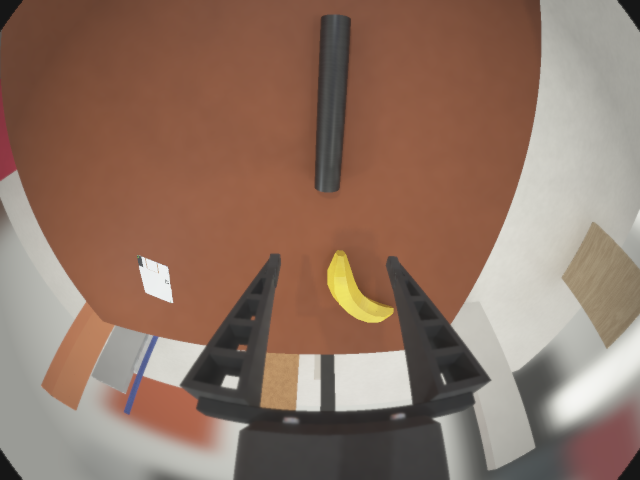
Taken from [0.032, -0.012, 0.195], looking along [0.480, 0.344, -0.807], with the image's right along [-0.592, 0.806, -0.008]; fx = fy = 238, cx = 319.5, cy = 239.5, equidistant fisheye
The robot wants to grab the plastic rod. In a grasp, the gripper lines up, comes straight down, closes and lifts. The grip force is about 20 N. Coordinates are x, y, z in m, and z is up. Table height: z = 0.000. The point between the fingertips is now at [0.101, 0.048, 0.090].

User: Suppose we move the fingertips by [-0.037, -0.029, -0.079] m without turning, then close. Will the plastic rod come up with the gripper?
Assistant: Yes

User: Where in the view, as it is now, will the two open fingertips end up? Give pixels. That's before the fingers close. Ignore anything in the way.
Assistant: [289, 145] and [370, 148]

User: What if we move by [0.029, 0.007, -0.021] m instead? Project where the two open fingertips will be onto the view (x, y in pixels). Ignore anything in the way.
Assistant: [272, 268] and [358, 270]

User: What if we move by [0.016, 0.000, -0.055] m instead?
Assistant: [280, 226] and [358, 228]
